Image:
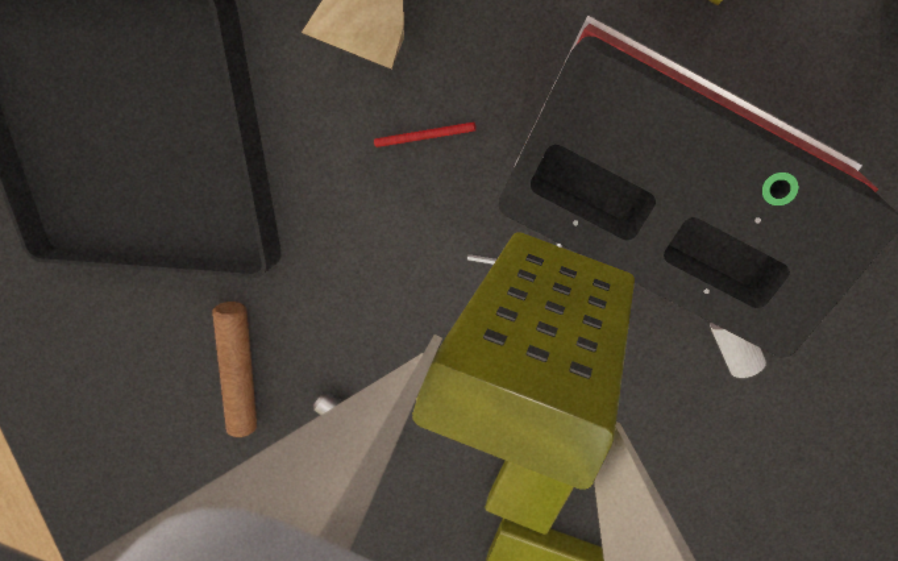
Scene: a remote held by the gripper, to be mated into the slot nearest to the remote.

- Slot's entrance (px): [592, 193]
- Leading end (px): [566, 276]
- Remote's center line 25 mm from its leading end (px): [553, 309]
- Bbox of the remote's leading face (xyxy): [499, 229, 637, 321]
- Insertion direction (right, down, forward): [0.16, -0.44, 0.88]
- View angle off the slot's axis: 18 degrees
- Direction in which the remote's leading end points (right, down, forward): [0.21, -0.42, 0.88]
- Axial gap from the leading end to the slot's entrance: 41 mm
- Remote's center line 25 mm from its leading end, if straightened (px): [557, 311]
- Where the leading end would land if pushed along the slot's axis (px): [577, 231]
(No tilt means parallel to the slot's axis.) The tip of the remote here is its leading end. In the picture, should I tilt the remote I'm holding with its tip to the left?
Yes
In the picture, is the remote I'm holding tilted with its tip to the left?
No
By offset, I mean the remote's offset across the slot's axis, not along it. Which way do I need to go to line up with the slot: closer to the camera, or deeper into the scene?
Closer to the camera.
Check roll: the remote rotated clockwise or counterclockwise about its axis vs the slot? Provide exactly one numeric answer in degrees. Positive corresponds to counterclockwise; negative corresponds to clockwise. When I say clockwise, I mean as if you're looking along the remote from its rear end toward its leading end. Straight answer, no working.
9
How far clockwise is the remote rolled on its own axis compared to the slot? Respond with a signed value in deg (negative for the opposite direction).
-9
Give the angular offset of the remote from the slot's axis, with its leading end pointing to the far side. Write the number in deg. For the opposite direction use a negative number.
1
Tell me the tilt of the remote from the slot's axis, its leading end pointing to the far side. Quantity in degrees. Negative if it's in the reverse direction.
1
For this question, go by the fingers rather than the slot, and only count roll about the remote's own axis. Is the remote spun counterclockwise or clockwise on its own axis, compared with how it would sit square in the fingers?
Counterclockwise
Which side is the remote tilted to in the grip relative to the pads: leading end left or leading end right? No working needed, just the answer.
Right
